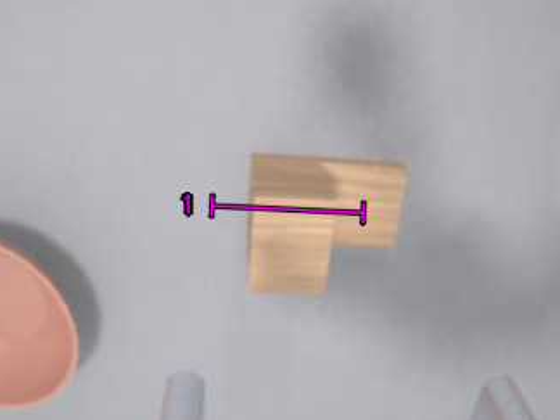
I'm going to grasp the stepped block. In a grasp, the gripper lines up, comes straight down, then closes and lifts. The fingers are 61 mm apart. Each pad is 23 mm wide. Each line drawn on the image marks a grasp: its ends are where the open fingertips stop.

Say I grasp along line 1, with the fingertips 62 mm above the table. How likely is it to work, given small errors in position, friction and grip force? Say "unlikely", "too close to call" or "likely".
unlikely
